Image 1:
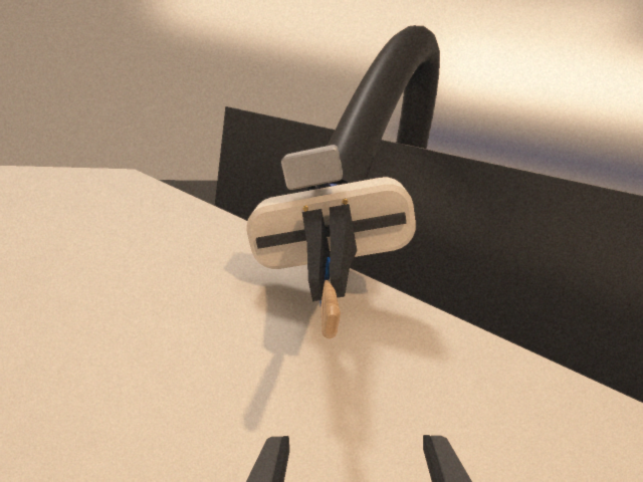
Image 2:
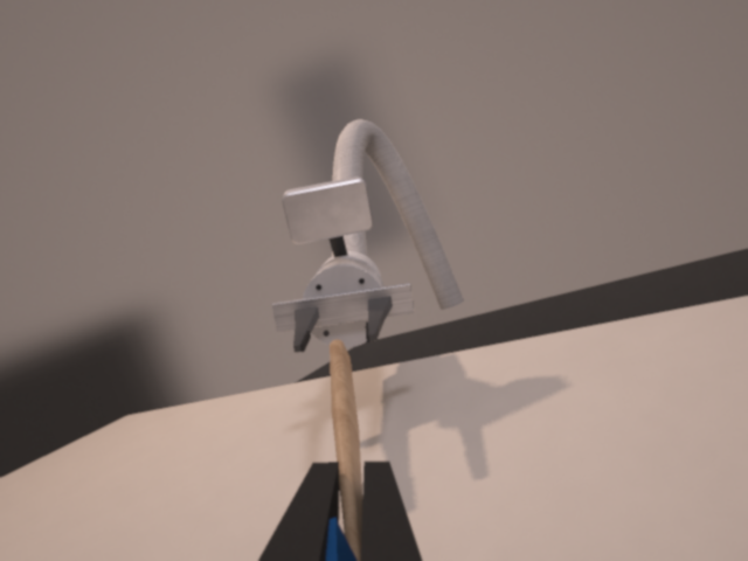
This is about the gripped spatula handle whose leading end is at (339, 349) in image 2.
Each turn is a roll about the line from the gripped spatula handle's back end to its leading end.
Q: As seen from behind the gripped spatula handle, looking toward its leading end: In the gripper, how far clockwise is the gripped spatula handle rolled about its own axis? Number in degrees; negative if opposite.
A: -20.3
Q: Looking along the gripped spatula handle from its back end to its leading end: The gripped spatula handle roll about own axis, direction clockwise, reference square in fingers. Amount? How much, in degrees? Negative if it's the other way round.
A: -20.3
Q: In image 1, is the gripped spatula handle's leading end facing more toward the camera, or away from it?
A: Toward
